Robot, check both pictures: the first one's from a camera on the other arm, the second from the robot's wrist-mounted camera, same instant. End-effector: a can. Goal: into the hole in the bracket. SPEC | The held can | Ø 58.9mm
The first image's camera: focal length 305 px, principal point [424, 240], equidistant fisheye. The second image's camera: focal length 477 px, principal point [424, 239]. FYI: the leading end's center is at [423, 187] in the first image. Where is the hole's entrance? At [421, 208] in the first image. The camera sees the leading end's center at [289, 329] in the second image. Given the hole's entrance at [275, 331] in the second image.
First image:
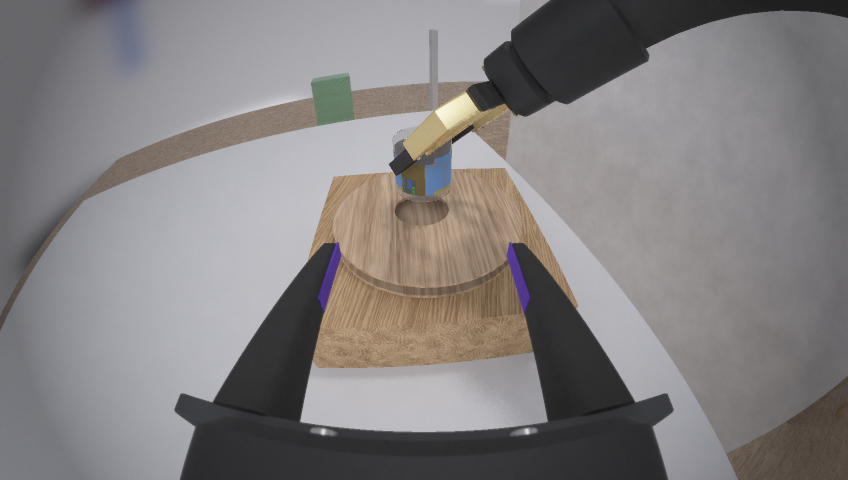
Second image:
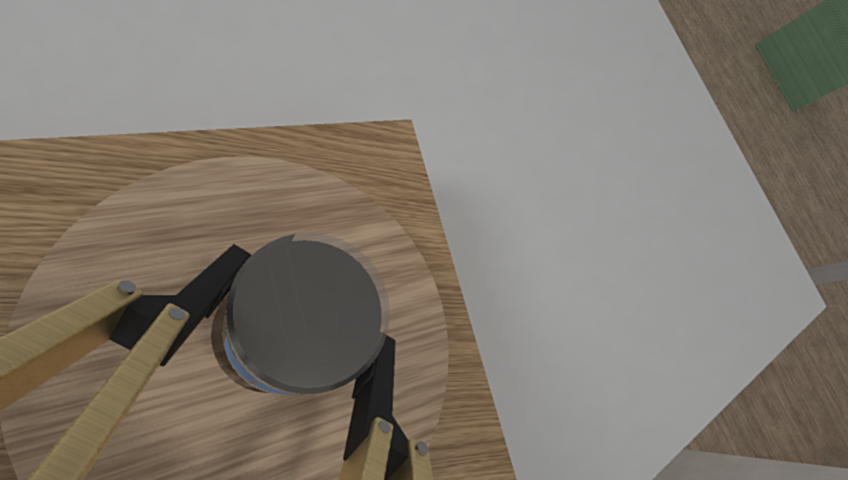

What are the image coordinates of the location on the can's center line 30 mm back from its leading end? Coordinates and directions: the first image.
[422, 163]

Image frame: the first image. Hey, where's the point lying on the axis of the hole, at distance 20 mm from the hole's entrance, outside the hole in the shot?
[421, 193]

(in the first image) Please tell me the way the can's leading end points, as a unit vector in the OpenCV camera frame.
[0.02, 0.74, 0.67]

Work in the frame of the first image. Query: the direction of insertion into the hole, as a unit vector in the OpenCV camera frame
[0.02, 0.75, 0.66]

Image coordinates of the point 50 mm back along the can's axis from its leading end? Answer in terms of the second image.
[308, 313]

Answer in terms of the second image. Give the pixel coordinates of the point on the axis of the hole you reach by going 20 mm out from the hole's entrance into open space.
[281, 326]

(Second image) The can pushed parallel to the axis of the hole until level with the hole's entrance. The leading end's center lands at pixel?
[282, 335]

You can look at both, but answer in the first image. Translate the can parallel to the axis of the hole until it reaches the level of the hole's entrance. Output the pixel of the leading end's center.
[424, 207]

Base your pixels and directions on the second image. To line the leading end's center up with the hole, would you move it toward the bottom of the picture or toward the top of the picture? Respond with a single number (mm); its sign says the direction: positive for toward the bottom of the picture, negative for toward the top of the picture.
-2

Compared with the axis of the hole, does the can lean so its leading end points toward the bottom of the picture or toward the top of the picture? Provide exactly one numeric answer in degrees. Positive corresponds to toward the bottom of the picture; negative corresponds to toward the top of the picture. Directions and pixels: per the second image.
0

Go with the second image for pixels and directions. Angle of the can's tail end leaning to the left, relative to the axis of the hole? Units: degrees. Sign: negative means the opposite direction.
+1

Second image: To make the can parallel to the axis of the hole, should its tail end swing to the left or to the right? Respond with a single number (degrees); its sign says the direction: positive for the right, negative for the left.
+1

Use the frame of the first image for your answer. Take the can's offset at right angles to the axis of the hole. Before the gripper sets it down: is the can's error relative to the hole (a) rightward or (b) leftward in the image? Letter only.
a

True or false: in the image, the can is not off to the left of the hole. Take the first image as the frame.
True

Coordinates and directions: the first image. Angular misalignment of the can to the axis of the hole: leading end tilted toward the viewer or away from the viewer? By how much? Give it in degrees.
away, 1°

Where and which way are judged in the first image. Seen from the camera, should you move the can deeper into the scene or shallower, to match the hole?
Shallower

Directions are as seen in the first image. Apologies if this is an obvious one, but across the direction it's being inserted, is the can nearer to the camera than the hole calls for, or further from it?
further
